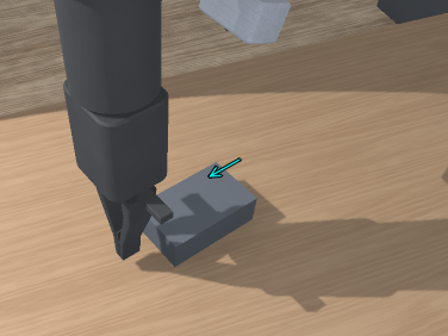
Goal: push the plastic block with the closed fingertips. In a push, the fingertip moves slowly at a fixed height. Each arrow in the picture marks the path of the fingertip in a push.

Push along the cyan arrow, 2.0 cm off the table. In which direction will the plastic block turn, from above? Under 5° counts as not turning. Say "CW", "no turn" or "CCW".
CCW

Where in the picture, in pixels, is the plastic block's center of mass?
[196, 212]

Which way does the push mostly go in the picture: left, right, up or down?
left

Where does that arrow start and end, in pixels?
From [239, 159] to [210, 176]
